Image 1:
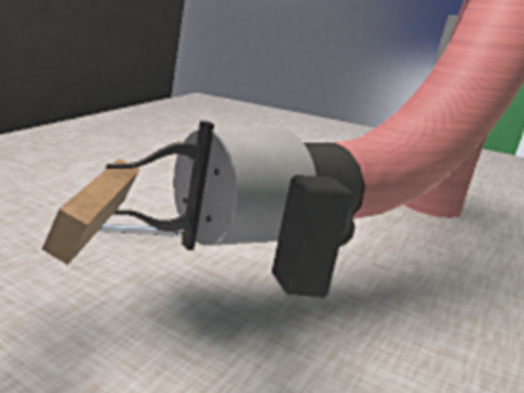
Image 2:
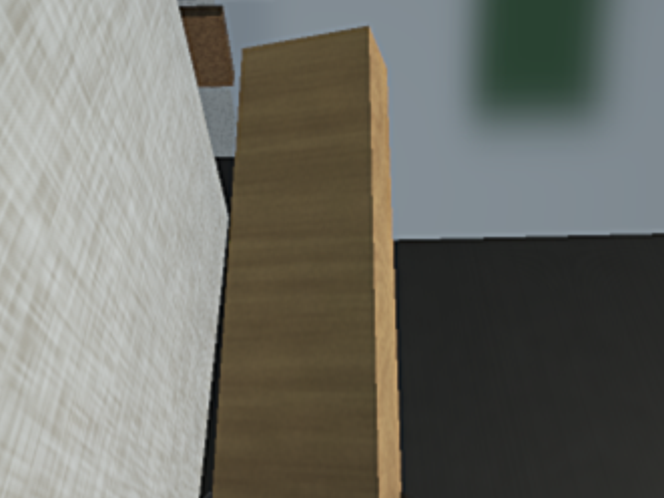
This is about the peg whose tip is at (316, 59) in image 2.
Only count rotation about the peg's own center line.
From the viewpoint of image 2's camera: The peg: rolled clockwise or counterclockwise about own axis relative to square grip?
Counterclockwise
